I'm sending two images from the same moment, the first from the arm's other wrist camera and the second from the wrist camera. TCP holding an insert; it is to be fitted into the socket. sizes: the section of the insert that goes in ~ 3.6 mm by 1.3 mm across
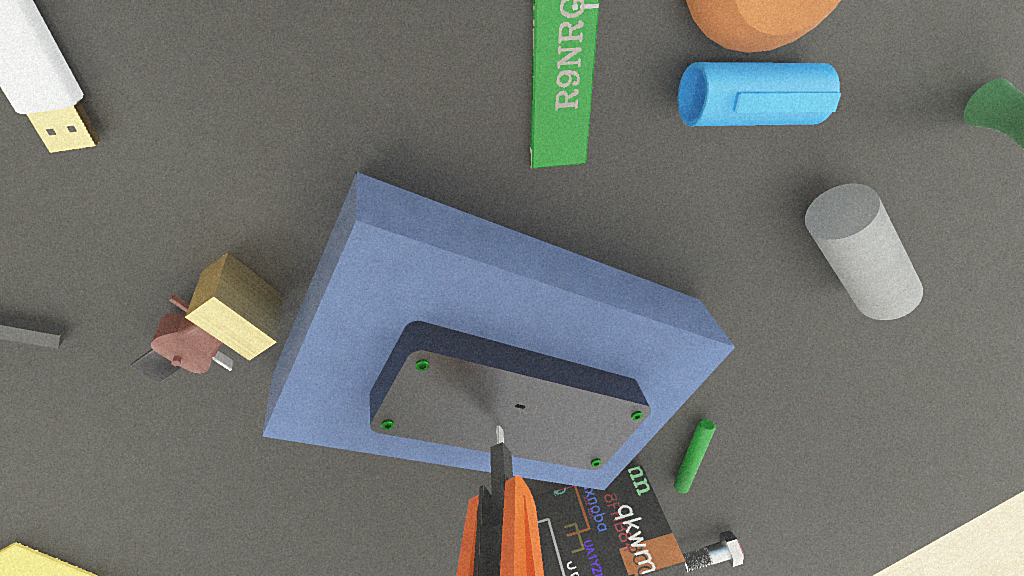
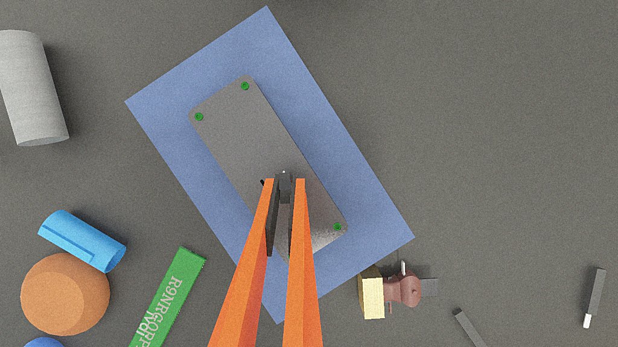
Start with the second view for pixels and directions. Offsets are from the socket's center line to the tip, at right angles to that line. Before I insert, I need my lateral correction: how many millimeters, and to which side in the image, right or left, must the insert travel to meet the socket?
11.1 mm, left
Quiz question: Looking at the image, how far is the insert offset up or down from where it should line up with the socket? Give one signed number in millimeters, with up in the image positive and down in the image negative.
+4.8 mm
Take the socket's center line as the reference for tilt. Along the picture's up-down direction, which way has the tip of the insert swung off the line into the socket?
Upward
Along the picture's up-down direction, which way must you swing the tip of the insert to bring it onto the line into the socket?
Downward
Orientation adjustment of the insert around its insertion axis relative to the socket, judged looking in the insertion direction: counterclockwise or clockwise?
counterclockwise
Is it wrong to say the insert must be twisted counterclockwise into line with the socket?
No
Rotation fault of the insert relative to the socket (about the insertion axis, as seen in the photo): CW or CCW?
CW
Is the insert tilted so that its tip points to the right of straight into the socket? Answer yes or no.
no
